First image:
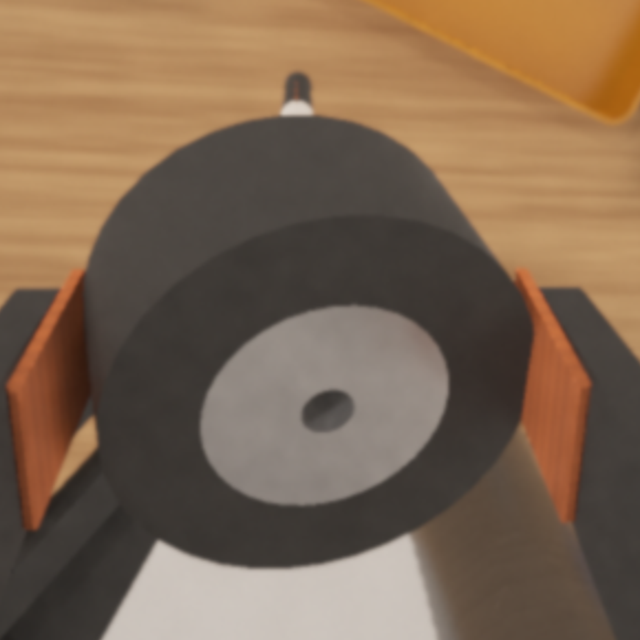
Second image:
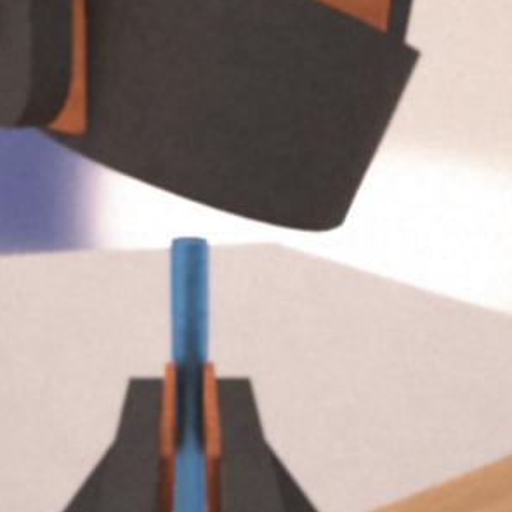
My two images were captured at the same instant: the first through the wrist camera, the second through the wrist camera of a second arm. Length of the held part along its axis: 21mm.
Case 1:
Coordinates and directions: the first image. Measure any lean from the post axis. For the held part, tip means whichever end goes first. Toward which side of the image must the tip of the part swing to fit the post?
Right

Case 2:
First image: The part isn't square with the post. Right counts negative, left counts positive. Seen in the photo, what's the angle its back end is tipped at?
-14°
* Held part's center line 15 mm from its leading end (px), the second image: [225, 35]
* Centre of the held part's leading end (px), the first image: [279, 288]
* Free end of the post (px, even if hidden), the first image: [293, 262]
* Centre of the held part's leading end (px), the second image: [180, 161]

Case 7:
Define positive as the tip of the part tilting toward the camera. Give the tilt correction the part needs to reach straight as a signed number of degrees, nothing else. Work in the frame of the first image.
-15

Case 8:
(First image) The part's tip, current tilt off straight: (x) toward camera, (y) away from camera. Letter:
x
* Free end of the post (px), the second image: [189, 239]
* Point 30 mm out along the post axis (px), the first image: [290, 359]
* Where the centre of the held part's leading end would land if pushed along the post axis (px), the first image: [281, 262]
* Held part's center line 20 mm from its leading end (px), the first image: [324, 403]
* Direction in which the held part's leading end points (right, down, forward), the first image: [-0.27, -0.54, 0.80]
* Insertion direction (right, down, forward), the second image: [-0.01, 0.93, 0.37]

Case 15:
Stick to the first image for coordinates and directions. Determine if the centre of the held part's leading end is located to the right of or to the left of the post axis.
Left
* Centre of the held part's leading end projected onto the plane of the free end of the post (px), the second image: [180, 240]

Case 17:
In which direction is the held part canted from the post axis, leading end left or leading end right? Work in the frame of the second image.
Left

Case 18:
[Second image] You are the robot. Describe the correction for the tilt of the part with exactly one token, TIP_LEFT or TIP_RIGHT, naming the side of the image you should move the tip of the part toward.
TIP_RIGHT
